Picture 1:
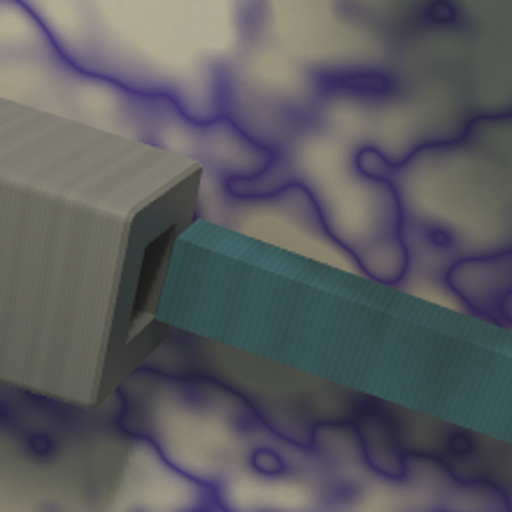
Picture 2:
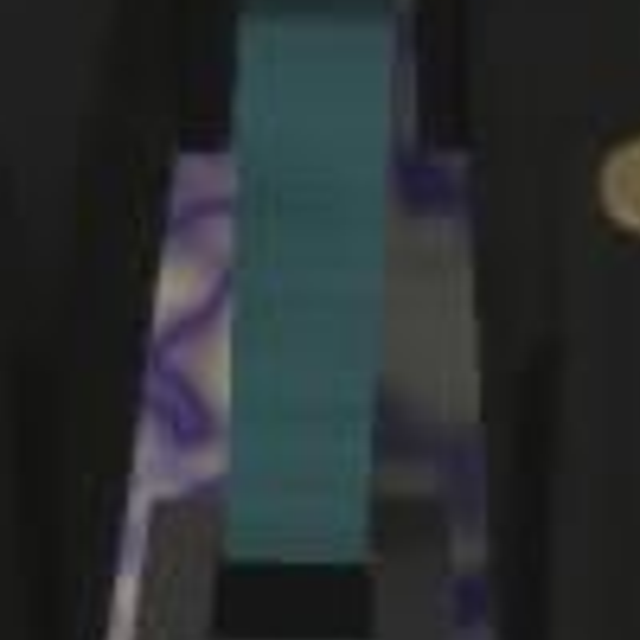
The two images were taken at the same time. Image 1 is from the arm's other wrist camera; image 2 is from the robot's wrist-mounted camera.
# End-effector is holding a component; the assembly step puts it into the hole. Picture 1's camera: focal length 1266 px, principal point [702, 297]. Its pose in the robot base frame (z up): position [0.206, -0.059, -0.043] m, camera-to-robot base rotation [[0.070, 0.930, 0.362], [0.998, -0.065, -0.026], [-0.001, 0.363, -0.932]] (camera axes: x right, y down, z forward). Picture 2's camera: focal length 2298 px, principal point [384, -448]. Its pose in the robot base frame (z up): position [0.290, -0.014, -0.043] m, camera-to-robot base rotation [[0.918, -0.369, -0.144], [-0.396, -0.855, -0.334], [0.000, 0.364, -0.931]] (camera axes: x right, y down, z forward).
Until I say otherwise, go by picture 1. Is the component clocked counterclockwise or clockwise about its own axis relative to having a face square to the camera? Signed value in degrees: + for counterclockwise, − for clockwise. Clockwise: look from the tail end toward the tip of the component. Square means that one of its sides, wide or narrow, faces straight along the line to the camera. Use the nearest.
+26.6
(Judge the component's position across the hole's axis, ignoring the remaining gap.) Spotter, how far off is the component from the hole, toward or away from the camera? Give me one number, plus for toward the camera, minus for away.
-4.0 mm
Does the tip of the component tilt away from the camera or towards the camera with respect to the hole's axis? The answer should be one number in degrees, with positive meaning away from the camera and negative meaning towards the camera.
-1.6
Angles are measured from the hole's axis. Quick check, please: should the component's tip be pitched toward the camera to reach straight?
No
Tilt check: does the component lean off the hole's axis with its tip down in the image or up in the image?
Up
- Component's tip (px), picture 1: [174, 267]
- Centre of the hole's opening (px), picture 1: [151, 282]
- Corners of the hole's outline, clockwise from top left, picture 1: [145, 246], [176, 222], [156, 315], [125, 345]
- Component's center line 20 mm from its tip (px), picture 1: [384, 341]
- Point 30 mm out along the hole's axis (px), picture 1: [478, 384]
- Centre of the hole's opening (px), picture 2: [292, 592]
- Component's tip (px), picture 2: [296, 530]
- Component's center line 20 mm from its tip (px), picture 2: [308, 261]
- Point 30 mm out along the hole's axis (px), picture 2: [284, 172]
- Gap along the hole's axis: 0.4 mm
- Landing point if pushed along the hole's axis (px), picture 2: [296, 535]
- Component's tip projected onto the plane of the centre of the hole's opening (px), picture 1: [170, 266]
